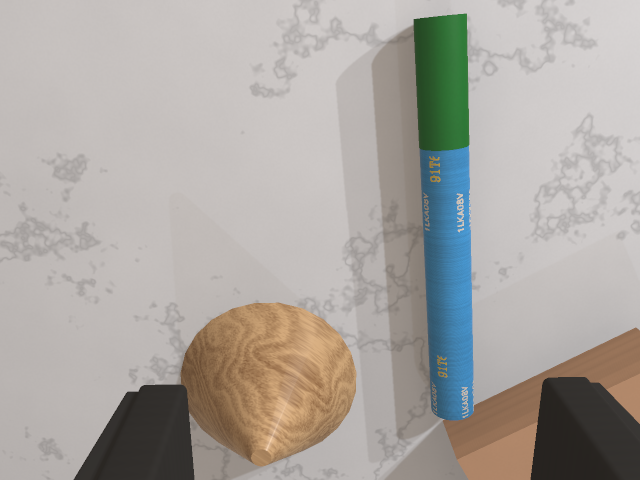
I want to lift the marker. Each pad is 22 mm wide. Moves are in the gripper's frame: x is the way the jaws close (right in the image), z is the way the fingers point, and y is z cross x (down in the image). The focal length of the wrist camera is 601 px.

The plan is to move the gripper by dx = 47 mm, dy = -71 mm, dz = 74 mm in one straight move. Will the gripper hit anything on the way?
No.

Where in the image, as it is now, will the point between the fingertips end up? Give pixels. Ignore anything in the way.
[521, 30]

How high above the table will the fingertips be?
38 mm

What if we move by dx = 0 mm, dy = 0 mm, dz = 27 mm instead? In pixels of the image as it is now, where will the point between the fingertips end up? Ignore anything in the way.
[352, 363]

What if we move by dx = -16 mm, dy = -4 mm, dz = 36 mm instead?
[280, 332]
